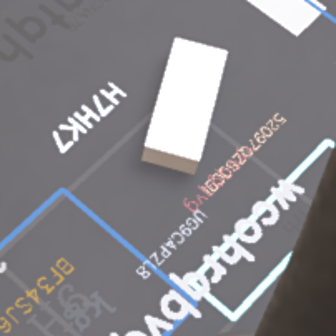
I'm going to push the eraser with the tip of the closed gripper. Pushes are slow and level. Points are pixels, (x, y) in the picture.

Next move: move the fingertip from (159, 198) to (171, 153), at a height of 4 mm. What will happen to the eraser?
It slides along with almost no turn.
